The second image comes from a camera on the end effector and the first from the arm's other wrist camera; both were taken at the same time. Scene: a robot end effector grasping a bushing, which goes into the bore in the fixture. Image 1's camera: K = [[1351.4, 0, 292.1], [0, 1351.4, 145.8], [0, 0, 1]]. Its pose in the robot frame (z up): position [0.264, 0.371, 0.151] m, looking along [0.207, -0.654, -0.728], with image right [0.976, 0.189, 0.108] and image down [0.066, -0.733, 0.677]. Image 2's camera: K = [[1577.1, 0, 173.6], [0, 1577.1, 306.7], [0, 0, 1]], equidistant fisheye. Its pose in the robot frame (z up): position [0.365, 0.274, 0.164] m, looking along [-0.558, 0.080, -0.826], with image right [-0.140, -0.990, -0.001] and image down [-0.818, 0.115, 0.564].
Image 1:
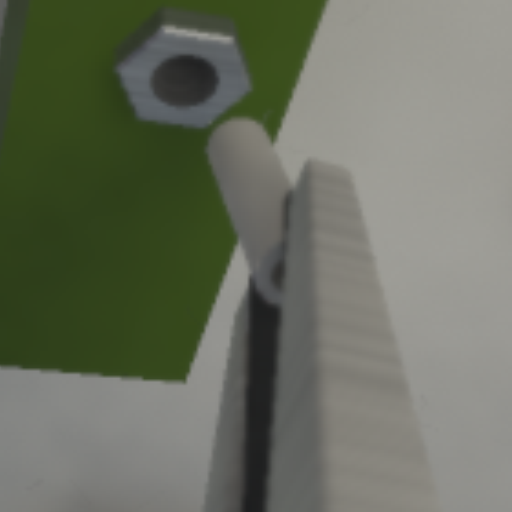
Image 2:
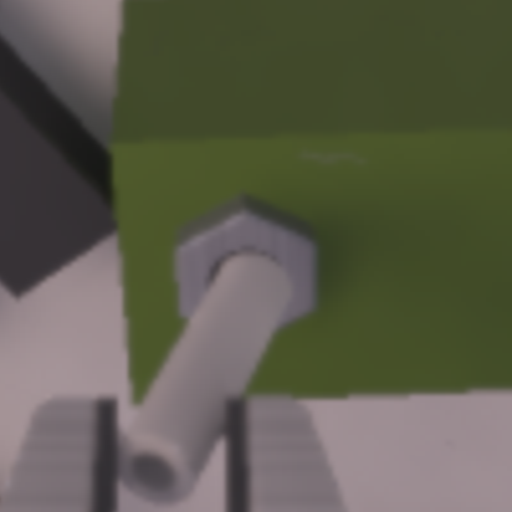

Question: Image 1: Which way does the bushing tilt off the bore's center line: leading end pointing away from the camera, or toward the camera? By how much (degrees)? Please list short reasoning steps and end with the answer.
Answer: If it were straight, the bushing would be seen about 43° from end-on
It's seen about 26° from end-on
Its tail end leans 43 - 26 = 17° toward the camera, so its leading end points away from the camera
So: Away, 17 degrees
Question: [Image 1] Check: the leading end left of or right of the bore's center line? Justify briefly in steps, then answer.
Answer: Leading end at (238, 147), bore at (184, 81)
Gap along the axis ≈ 8.8 mm
Pushed straight in, it lands at (232, 92)
Its miss has a component of 46.3 px right
Scale that way ≈ 9.25 px/mm
Offset = 46.3 / 9.25 = 5.0 mm
So: Right
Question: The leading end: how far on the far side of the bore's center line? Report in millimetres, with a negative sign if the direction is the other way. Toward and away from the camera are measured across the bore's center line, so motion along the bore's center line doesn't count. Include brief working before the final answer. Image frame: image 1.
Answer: Image 1: leading end at (238, 147), bore at (184, 81)
Image 2: leading end at (255, 285), bore at (247, 281)
Let g be the gap along the axis, d the offset away from image 1's camera, and s the offset to the right in image 1
s ≈ 5.0 mm
In image 1 it looks 7.2 mm out along the axis: 0.64 g + 0.77 d - 0.02 s = 7.2
In image 2 it looks 0.7 mm across the axis (right is positive): 0.96 d - 0.28 s = 0.7
Solving: g = 8.8 mm, d = 2.2 mm
So: 2.2
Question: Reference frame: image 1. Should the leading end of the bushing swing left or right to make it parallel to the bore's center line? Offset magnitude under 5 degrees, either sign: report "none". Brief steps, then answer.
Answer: Leading end at (238, 147)
20 mm back along its center line: (276, 237)
If it were straight, that would be at (255, 292)
The difference has a component of 25.2 px right
At about 10.84 px/mm, that's 25.2 / 10.84 = 2.3 mm
Its tail end leans asin(2.3 / 20) = 7° that way, so its leading end points left
So: Right
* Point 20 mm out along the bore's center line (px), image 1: (194, 214)
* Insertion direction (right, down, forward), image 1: [-0.11, -0.68, 0.73]
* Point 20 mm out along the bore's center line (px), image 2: (255, 412)
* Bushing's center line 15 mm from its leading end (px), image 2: (202, 381)
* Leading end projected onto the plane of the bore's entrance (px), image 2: (251, 232)
